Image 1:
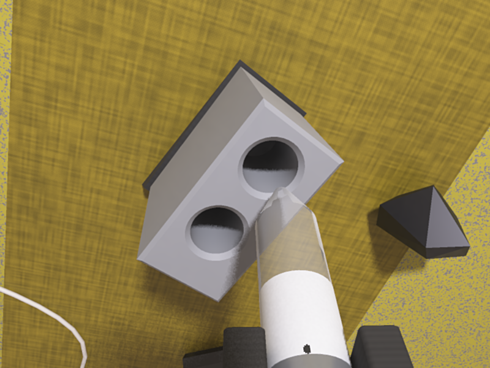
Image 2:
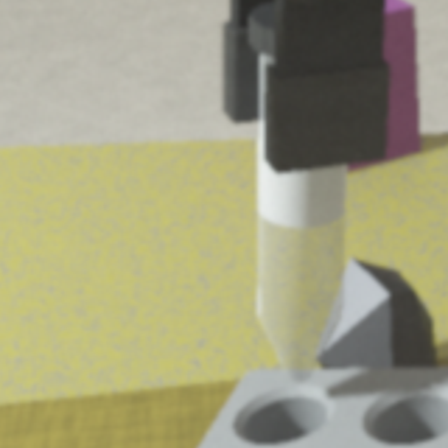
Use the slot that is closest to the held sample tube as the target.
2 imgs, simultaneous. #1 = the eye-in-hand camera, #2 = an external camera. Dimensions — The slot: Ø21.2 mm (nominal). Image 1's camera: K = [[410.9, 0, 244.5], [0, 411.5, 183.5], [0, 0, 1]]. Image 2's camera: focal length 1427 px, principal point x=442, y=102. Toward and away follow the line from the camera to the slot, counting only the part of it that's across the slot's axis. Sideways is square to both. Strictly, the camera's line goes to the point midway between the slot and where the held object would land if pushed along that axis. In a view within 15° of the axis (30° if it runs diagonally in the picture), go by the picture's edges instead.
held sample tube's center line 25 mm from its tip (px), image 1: x=288, y=241

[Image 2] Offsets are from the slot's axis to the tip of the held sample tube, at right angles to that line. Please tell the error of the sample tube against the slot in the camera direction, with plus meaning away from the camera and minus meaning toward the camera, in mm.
+3.6 mm

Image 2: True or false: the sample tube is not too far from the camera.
False

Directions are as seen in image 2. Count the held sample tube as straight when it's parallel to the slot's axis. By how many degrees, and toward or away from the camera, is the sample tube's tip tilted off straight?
4 degrees, away from the camera.

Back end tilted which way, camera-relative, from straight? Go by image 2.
Toward the camera.
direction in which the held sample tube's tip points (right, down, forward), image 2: [-0.06, 0.93, 0.37]
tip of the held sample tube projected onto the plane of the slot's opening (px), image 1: x=277, y=184
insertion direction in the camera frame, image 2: [0.16, 0.92, 0.36]
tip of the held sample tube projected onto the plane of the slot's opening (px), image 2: x=304, y=400
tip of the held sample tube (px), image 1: x=281, y=192
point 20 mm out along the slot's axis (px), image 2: x=266, y=343
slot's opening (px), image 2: x=283, y=414
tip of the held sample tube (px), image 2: x=298, y=377
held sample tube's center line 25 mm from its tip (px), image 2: x=300, y=287
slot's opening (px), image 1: x=271, y=169

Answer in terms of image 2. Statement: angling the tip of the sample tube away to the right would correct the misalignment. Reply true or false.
true

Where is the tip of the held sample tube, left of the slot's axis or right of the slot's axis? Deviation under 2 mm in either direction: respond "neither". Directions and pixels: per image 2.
right
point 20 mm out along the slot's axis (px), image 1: x=282, y=193
